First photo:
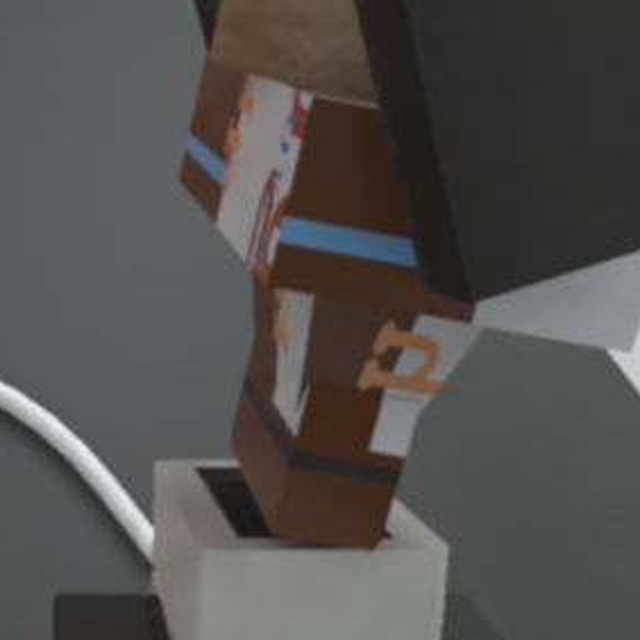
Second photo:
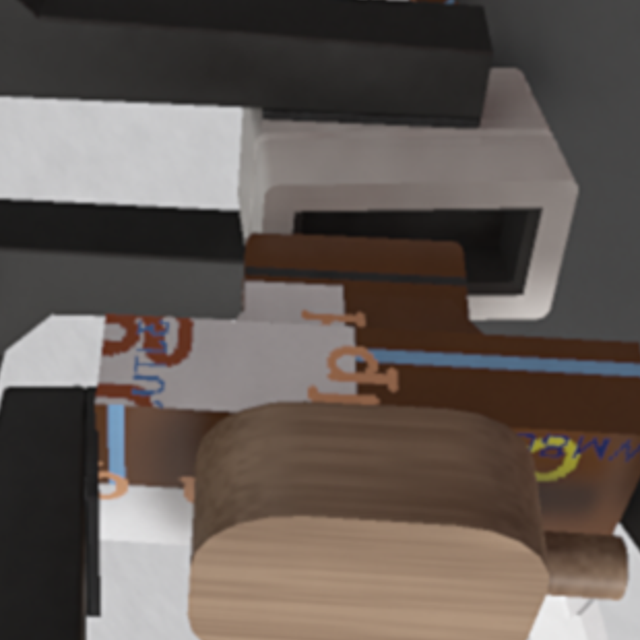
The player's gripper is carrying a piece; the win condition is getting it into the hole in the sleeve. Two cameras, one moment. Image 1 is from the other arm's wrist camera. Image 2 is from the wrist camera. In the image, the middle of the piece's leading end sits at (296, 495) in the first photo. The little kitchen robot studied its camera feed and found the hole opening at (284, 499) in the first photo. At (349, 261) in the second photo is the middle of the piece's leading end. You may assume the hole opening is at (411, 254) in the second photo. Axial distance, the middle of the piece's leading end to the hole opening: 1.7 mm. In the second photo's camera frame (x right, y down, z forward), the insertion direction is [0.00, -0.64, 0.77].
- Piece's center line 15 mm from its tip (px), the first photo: (349, 292)
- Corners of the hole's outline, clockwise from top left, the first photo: (206, 469), (313, 469), (378, 534), (250, 534)
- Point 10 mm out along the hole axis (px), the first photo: (291, 368)
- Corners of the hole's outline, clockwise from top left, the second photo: (303, 219), (531, 215), (515, 288), (296, 291)
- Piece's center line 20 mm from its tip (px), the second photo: (354, 419)
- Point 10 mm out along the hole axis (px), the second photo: (430, 315)
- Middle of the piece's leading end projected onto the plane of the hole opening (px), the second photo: (346, 251)
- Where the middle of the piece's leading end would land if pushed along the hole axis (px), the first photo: (295, 519)
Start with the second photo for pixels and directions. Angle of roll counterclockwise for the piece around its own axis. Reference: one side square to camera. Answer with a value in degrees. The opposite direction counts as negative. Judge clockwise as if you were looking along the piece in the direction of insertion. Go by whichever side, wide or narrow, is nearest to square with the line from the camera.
-8
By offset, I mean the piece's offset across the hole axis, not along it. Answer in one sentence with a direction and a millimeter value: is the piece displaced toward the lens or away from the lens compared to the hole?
It is displaced 2.5 mm toward the lens.
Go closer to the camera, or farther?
Farther.
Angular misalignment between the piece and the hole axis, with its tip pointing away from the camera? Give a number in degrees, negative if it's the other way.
-8
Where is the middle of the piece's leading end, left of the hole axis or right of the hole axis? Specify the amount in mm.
6.1 mm left
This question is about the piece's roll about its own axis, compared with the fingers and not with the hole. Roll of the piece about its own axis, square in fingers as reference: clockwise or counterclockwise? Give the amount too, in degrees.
1° counterclockwise
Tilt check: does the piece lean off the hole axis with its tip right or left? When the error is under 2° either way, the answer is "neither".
Right
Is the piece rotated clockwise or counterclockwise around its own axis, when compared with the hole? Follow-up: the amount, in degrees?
0°
